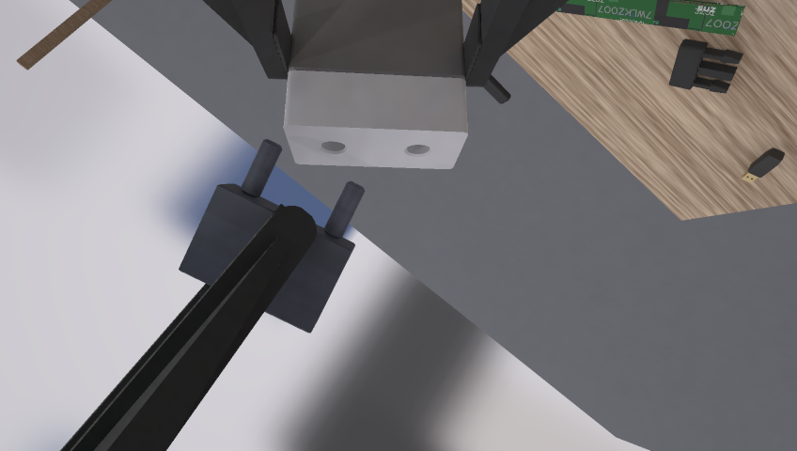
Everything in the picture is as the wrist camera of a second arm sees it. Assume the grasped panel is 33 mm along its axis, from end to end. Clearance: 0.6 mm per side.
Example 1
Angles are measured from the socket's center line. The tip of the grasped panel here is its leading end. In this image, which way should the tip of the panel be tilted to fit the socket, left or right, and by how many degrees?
Left, 24 degrees

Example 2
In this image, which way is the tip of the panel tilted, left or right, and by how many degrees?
Right, 24 degrees

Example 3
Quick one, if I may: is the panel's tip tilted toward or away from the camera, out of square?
Toward

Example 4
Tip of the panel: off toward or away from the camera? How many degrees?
Toward, 26°

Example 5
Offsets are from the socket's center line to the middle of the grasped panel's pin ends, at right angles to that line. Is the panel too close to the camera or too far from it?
Too close

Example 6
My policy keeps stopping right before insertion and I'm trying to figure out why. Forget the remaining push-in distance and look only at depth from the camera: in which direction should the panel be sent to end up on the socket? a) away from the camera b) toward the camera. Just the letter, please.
a

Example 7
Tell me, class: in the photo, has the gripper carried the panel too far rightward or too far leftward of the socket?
It has carried it too far leftward.

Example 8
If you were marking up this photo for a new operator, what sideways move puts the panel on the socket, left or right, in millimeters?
Right, 13.4 mm
